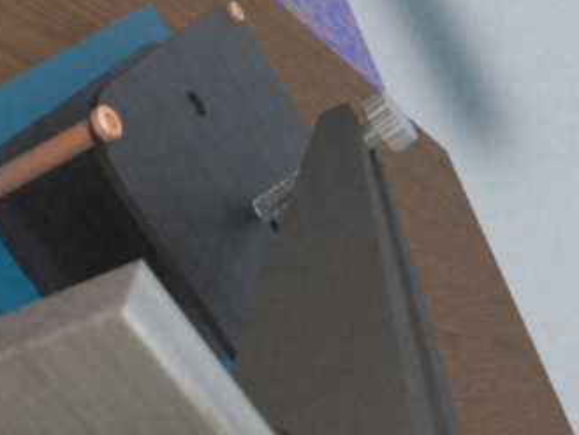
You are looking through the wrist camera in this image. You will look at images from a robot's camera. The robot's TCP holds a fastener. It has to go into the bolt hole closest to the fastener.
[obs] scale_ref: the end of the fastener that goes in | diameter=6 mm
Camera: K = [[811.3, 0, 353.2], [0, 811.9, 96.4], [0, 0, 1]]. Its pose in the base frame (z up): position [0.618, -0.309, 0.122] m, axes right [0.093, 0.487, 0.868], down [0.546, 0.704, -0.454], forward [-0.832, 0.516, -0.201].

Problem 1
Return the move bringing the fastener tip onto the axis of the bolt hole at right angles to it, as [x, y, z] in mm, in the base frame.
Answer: [-0.3, 8.6, 0.0]
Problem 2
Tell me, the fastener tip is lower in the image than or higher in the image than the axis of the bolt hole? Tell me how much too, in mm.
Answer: Higher, 7 mm
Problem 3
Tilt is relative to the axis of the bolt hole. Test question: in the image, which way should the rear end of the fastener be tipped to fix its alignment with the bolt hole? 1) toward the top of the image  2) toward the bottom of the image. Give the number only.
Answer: 2
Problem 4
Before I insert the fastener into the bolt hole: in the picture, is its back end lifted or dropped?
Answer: Lifted
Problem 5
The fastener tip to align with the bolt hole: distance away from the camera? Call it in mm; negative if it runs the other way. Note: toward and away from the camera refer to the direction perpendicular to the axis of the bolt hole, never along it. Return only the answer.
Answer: 5
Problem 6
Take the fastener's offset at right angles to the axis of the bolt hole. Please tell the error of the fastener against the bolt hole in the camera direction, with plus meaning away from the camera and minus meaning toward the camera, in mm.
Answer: -5 mm
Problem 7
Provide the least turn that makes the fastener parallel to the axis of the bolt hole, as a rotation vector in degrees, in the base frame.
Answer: [-6, 4, 0]
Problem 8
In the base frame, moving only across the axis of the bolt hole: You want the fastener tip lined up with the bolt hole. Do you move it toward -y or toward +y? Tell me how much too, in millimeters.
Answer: +y, 9 mm
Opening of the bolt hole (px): (277,232)
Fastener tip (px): (260,210)
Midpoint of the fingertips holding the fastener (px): (351,135)
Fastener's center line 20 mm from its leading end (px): (324,166)
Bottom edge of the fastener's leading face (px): (266,220)
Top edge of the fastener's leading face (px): (254,200)
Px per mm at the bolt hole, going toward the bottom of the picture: 4.0
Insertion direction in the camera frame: [-0.87, 0.45, 0.20]
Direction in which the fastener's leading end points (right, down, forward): [-0.80, 0.57, 0.20]
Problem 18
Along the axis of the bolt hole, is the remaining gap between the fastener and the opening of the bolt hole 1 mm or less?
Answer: Yes
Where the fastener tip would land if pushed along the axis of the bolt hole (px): (258,211)
